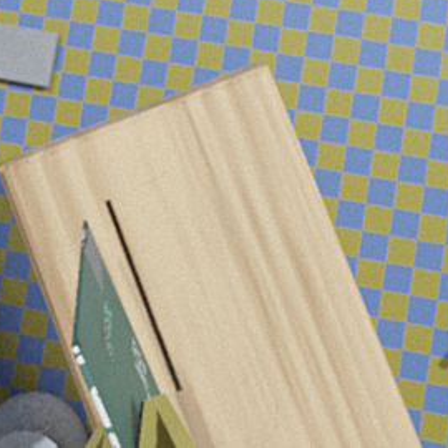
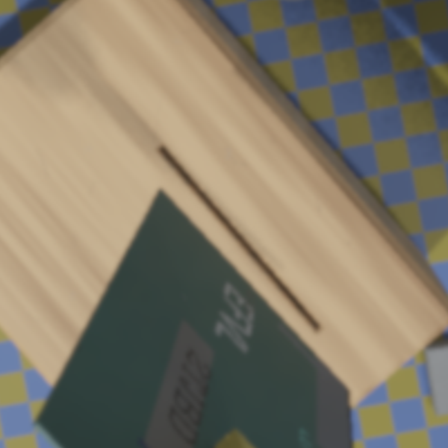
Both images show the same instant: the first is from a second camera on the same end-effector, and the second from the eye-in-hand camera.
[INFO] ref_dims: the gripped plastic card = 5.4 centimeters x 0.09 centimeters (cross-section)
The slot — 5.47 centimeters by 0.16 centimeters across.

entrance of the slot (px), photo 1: [142, 295]
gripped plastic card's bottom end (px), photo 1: [129, 324]
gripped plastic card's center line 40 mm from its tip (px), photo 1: [137, 393]
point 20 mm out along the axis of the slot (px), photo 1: [138, 319]
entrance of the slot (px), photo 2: [239, 238]
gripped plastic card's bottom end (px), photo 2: [253, 288]
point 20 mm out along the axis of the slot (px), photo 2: [241, 268]
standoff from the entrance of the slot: 28 mm
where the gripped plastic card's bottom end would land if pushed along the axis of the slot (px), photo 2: [249, 242]
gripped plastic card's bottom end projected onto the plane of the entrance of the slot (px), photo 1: [136, 289]
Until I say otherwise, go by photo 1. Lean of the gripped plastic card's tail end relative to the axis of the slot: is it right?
yes
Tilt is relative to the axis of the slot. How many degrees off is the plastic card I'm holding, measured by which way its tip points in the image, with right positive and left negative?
-6°
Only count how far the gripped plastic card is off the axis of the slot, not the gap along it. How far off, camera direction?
1 mm too close to the camera.
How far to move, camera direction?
1 mm away from the camera.
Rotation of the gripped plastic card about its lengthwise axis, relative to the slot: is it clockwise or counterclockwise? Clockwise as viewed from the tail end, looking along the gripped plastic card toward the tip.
counterclockwise
